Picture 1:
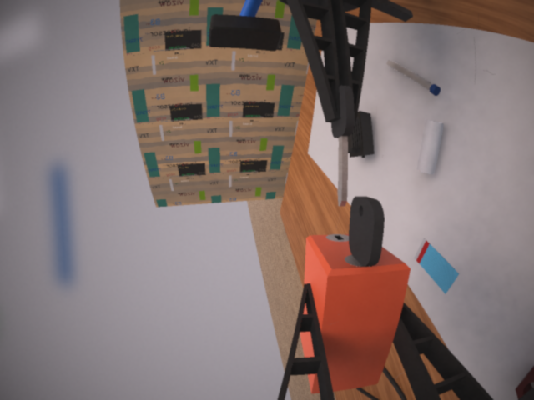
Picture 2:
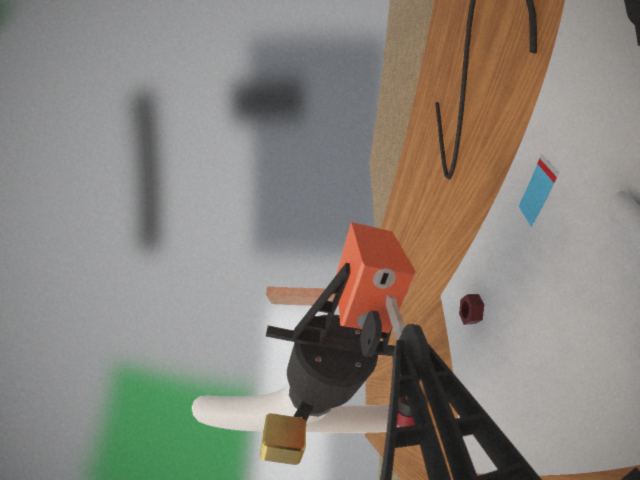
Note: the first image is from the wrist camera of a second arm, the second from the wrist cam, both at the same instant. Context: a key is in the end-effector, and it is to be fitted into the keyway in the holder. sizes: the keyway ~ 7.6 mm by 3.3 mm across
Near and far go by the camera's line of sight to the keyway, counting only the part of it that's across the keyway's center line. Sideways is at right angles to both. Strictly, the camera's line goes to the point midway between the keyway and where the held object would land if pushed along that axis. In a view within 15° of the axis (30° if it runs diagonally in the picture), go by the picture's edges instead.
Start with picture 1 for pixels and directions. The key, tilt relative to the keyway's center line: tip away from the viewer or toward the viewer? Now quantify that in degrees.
0 degrees

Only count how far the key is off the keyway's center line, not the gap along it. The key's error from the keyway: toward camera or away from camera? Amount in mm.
Toward camera, 1.4 mm.

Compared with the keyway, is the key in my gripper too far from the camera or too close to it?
It's too close to the camera.

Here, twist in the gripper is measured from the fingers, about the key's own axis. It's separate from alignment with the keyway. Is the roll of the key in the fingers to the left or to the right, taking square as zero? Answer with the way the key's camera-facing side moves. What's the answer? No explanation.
Left

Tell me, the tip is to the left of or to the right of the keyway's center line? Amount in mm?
0.5 mm right
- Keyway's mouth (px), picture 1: (338, 237)
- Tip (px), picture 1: (341, 205)
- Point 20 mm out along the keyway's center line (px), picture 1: (341, 197)
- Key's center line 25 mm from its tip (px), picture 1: (342, 153)
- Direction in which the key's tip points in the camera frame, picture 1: [0.01, 0.99, 0.13]
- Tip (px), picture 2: (389, 296)
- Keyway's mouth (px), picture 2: (384, 278)
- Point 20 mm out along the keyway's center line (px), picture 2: (391, 298)
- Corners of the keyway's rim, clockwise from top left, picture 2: (383, 272), (389, 273), (384, 284), (379, 283)
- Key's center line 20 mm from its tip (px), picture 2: (397, 320)
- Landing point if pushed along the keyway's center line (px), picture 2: (383, 280)
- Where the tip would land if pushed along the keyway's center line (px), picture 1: (339, 238)
